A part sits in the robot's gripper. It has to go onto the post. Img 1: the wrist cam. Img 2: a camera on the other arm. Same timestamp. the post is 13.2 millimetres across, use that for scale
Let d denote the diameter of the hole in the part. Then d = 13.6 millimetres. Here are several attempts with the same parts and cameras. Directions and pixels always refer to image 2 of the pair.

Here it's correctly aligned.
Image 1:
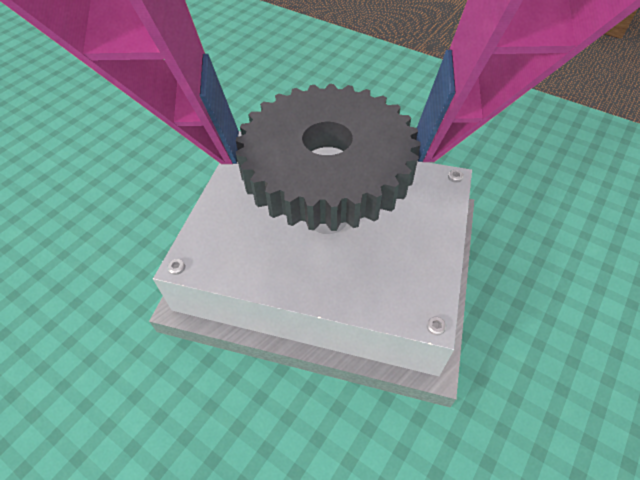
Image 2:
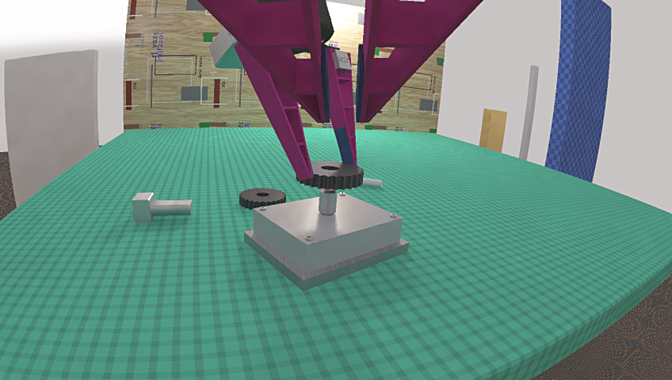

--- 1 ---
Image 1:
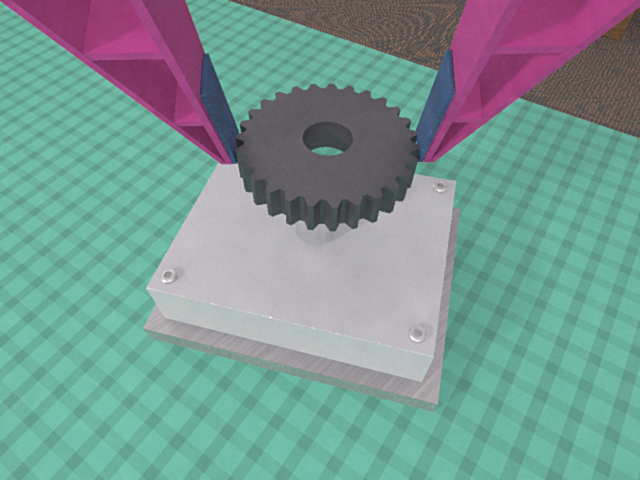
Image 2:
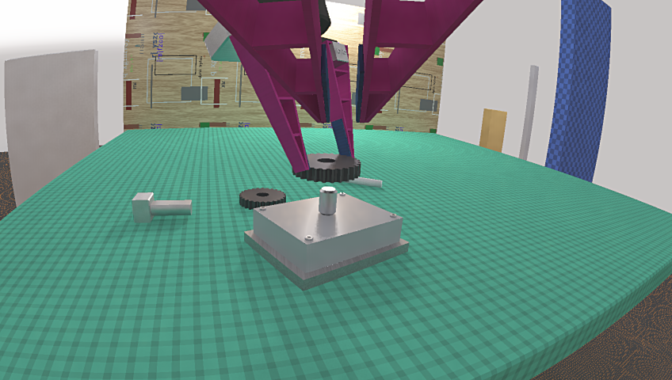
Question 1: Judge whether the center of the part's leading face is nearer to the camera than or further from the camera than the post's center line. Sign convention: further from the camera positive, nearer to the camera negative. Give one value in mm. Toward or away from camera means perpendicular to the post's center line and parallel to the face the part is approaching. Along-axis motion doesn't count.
-3.0
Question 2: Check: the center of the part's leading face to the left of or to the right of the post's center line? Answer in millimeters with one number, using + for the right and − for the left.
-2.6
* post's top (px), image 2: (328,188)
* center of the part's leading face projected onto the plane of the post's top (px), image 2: (325,189)
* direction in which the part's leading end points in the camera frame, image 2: [-0.04, 0.95, 0.32]

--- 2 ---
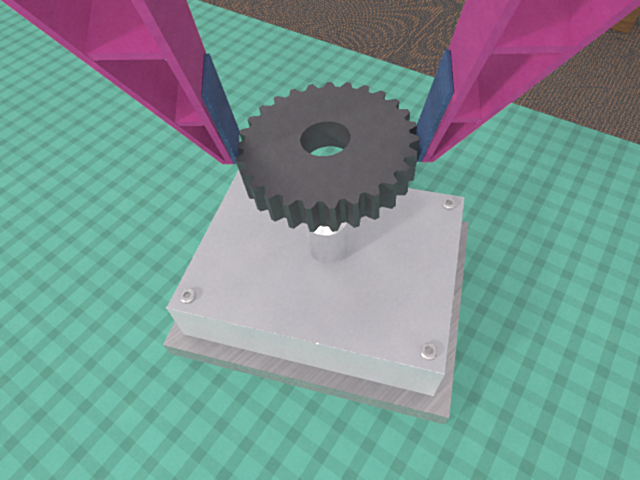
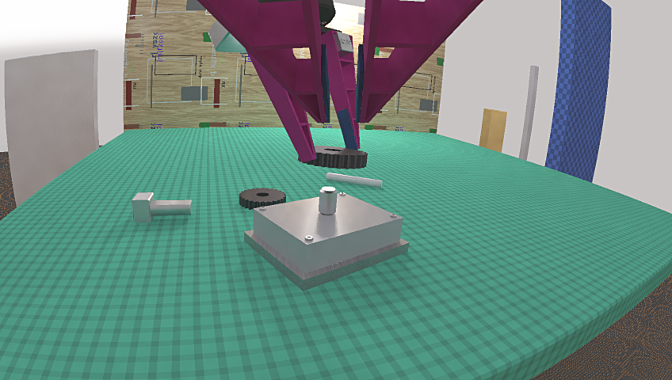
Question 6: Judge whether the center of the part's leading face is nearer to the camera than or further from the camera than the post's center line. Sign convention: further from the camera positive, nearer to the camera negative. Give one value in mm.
-2.1
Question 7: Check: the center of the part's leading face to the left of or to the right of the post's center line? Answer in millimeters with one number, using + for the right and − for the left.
1.2
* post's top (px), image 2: (328,188)
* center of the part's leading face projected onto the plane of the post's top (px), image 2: (330,189)
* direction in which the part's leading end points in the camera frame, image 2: [-0.09, 0.97, 0.23]

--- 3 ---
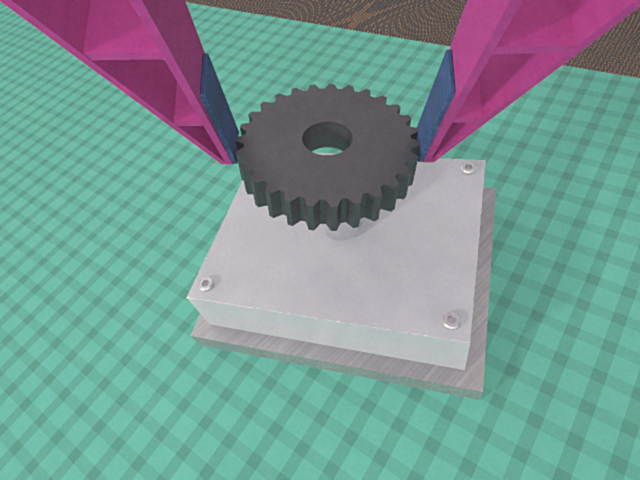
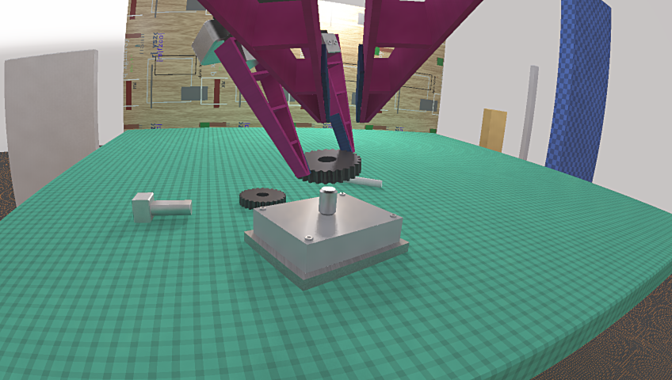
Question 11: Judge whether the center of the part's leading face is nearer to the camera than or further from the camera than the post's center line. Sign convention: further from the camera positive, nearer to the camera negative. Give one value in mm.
1.1
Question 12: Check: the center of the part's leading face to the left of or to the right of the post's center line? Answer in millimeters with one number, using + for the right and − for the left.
-1.7
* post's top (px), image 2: (328,188)
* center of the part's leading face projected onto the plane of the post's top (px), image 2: (326,188)
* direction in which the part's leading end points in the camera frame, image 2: [0.02, 0.91, 0.42]

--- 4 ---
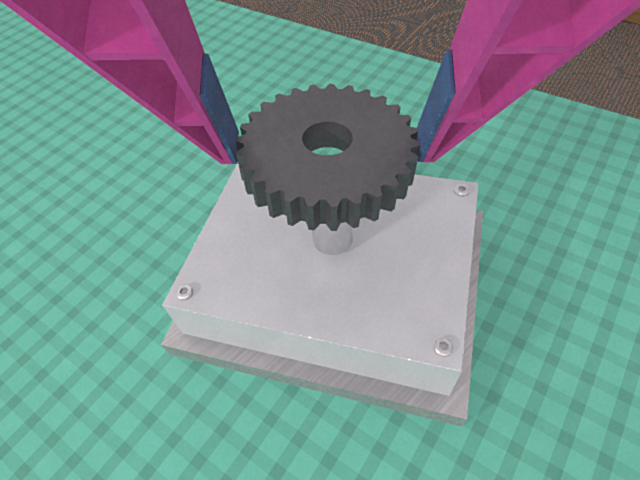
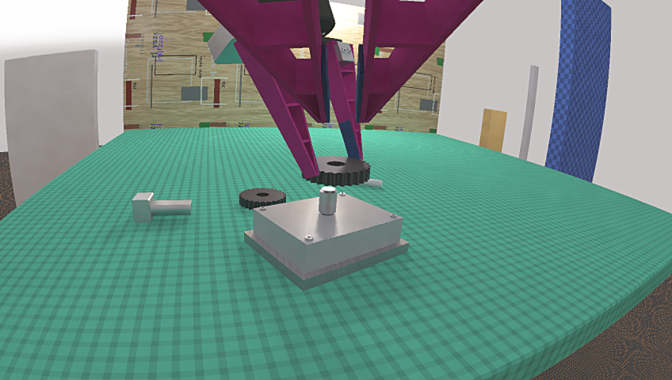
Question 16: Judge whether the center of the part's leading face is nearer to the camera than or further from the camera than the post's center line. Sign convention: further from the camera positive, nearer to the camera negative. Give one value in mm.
-2.9
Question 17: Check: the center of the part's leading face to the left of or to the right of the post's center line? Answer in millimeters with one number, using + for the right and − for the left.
4.3
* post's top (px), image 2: (328,188)
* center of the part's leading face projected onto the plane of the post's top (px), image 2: (334,190)
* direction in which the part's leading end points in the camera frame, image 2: [-0.04, 0.94, 0.33]
